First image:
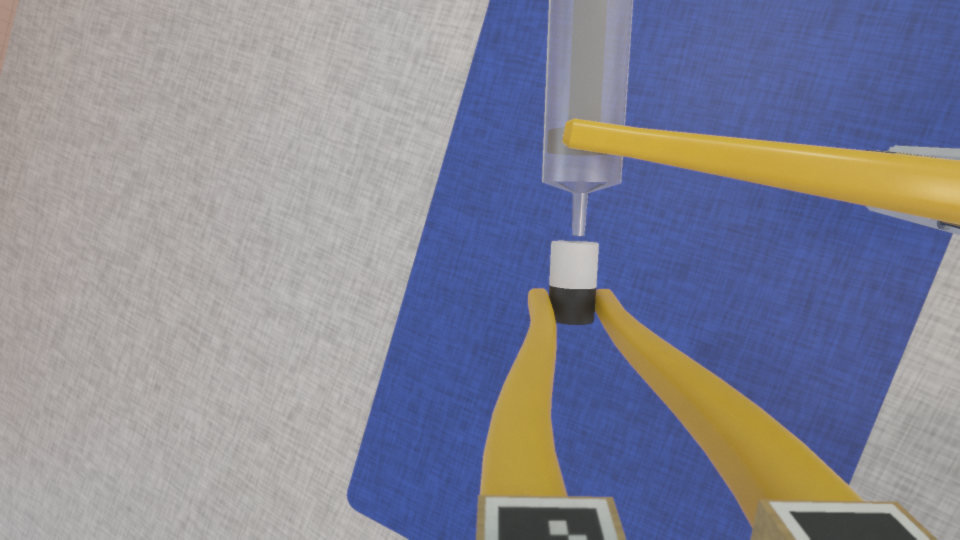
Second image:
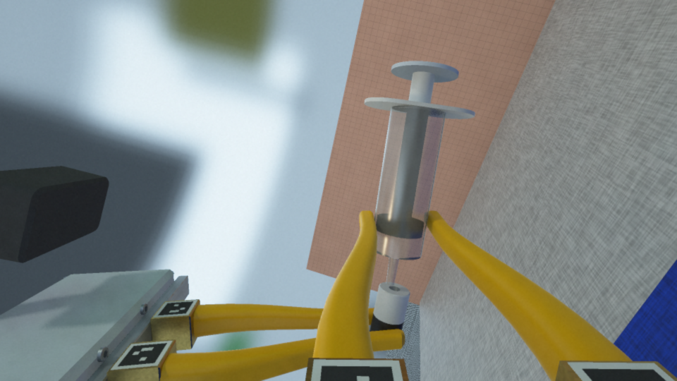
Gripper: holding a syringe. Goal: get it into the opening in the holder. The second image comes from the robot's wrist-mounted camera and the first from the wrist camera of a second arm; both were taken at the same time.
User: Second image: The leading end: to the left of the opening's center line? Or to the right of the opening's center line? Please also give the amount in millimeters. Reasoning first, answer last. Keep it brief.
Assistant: Leading end at [390, 283], opening at [394, 288]
Gap along the axis ≈ 2.2 mm
Pushed straight in, it lands at [389, 288]
Its miss has a component of 5.5 px left
Scale that way ≈ 2.23 px/mm
Offset = 5.5 / 2.23 = 2.5 mm
Answer: Left, 2.5 mm
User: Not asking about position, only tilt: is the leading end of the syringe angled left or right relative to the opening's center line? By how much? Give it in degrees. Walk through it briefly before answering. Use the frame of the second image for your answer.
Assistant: Leading end at [390, 283]
50 mm back along its center line: [407, 175]
If it were straight, that would be at [412, 176]
The difference has a component of 5.4 px left
At about 2.32 px/mm, that's 5.4 / 2.32 = 2.3 mm
Its tail end leans asin(2.3 / 50) = 3° that way, so its leading end points right
Answer: Right, 3°
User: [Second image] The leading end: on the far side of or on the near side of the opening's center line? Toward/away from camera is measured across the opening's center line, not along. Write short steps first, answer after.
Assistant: The second image: leading end at [390, 283], opening at [394, 288]
The first image: leading end at [578, 235], opening at [574, 242]
Let g be the gap along the axis, d the offset away from the second image's camera, and s the offset to the right in the second image
s ≈ -2.5 mm
In the second image it looks 1.5 mm out along the axis: 0.93 g + 0.37 d = 1.5
In the first image it looks 0.9 mm across the axis (right is positive): -0.98 d + 0.22 s = 0.9
Solving: g = 2.2 mm, d = -1.5 mm
Answer: Near side
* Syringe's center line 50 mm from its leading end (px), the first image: [587, 60]
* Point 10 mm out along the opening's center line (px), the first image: [576, 209]
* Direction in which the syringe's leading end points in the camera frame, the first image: [-0.02, 0.99, 0.16]
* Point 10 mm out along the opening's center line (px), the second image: [399, 268]
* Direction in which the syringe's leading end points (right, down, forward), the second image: [-0.13, 0.98, 0.13]
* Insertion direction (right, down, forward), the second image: [-0.18, 0.98, 0.13]
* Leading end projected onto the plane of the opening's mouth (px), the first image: [577, 242]
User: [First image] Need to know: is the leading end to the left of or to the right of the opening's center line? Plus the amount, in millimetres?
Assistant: Right, 0.9 mm
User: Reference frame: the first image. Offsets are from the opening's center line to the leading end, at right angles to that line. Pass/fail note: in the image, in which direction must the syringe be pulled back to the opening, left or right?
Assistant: Left
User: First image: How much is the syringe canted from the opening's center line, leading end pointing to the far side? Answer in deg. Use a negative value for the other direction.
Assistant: 3
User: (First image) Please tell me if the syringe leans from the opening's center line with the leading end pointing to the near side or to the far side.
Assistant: Far side
